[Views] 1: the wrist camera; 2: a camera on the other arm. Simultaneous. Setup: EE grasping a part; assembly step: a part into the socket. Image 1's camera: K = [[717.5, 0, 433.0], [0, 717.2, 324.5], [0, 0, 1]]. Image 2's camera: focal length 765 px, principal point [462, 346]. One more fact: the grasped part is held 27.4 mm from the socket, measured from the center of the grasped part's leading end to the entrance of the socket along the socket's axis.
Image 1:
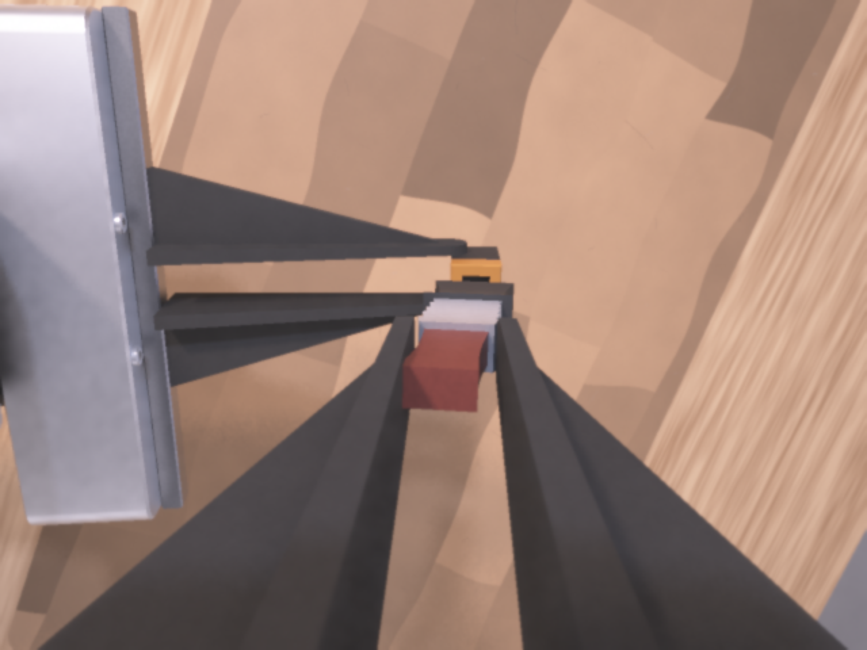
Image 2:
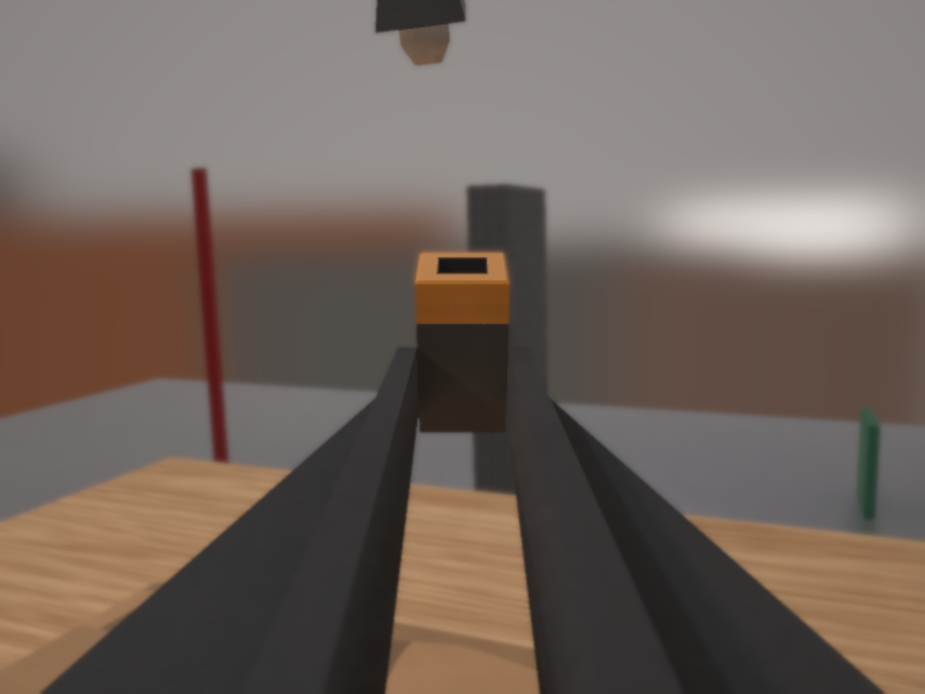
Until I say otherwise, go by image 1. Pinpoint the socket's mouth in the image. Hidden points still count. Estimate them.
[475, 289]

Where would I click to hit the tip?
[475, 302]

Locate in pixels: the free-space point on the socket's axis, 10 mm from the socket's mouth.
[476, 300]

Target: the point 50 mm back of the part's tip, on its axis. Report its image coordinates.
[452, 354]

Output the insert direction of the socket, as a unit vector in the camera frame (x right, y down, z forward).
[0.04, -0.30, 0.95]

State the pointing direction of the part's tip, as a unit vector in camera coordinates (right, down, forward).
[0.12, -0.18, 0.98]

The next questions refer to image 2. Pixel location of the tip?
[429, 62]

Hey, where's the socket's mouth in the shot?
[462, 265]

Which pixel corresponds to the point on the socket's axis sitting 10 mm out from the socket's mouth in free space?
[462, 196]

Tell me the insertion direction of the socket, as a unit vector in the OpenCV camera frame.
[0.00, 0.90, 0.43]

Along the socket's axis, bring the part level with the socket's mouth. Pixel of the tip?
[432, 267]

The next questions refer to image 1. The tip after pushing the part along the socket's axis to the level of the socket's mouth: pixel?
[473, 273]

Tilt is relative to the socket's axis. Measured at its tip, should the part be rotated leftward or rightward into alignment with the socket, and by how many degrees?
Leftward, 5.1°

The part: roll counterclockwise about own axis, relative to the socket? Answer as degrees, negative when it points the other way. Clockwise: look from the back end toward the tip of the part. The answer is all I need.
-0.3

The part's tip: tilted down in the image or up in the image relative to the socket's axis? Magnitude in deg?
Down, 6.8°

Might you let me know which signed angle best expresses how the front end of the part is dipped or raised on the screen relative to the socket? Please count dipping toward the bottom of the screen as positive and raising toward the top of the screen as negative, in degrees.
+6.8°

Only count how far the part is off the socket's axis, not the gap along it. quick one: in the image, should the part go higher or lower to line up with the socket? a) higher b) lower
b

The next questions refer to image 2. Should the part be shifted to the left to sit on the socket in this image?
No
